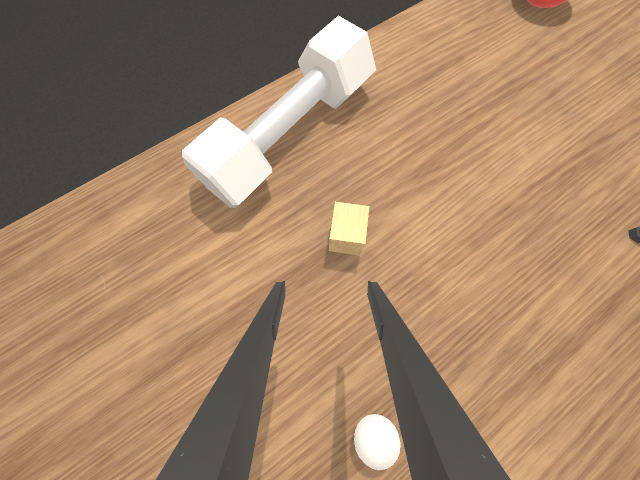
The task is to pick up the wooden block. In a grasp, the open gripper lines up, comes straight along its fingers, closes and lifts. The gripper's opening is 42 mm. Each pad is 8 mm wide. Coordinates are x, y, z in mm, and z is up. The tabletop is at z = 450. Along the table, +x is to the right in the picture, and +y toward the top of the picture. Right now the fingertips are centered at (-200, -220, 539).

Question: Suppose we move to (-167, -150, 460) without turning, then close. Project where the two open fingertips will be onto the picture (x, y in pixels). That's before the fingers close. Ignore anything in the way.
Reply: (338, 220) and (387, 220)

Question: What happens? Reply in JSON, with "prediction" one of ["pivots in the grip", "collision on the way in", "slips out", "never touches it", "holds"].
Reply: {"prediction": "collision on the way in"}
